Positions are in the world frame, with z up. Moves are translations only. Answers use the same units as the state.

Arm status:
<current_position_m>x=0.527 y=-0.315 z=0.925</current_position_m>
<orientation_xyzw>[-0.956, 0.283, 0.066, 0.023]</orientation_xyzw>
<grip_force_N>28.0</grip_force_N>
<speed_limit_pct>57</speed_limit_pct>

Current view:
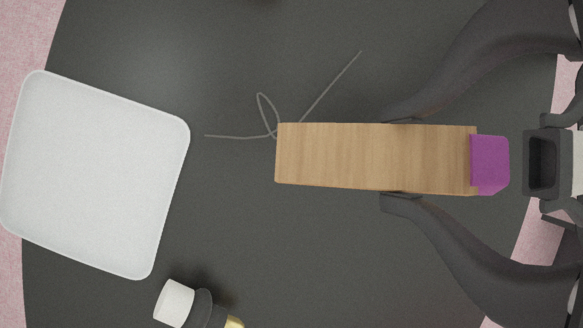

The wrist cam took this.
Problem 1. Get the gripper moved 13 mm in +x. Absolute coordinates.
x=0.540 y=-0.315 z=0.925

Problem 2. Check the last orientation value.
[-0.956, 0.283, 0.066, 0.023]
